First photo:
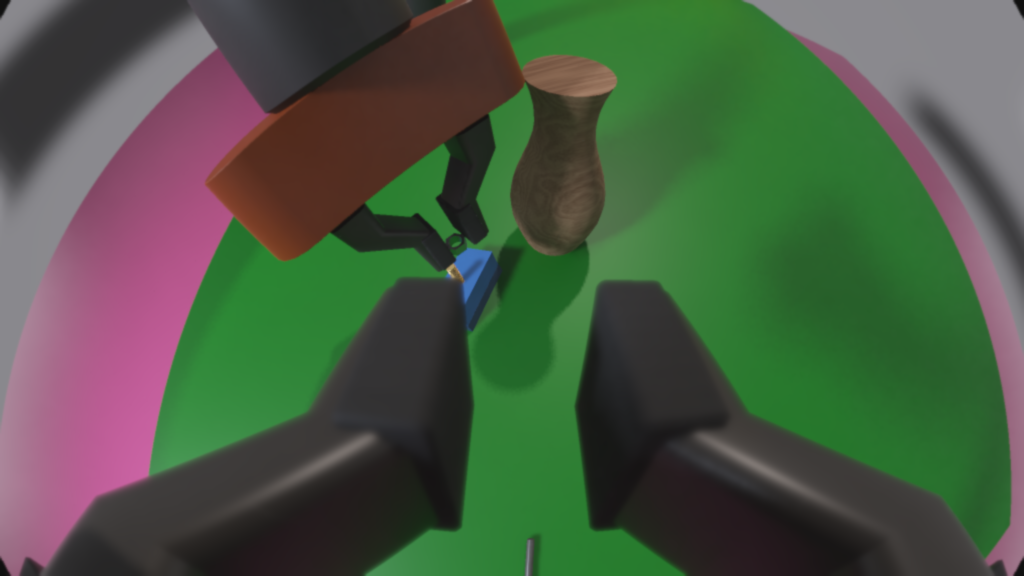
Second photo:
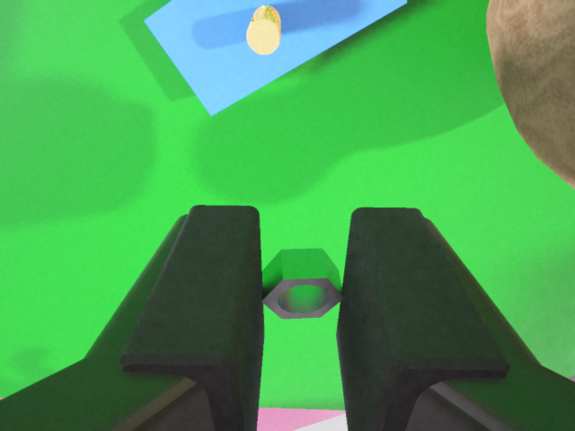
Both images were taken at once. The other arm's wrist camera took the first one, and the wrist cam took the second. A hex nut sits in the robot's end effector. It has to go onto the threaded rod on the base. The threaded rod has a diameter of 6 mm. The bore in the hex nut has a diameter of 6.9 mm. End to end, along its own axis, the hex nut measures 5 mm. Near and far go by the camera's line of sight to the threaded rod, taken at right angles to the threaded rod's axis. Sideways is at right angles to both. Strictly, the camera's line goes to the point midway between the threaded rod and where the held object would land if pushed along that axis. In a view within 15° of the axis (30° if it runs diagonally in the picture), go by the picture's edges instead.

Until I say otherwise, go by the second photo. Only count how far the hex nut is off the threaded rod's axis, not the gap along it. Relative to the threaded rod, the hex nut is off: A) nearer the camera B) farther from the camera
B
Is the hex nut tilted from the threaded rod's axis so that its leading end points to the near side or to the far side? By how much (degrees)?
7° to the near side
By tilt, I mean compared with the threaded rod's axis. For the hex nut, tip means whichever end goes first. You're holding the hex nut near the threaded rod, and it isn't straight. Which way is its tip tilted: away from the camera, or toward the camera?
toward
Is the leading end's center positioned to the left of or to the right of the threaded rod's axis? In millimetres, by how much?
6 mm right
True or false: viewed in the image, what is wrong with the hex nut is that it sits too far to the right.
True
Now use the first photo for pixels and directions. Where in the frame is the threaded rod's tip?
(450,266)
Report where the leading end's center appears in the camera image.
(457,247)
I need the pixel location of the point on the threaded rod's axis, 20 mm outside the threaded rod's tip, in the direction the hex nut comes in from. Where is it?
(436,245)
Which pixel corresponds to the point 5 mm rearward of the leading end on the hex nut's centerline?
(454,241)
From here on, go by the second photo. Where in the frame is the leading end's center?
(299,269)
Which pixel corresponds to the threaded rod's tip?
(263,37)
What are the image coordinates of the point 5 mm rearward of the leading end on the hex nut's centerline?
(303,299)
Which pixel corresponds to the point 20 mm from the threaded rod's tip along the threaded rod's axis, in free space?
(257,68)
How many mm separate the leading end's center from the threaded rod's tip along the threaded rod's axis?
31 mm
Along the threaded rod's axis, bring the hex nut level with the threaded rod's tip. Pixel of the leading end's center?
(293,163)
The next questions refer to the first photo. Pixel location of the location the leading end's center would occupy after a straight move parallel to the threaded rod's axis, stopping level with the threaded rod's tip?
(478,282)
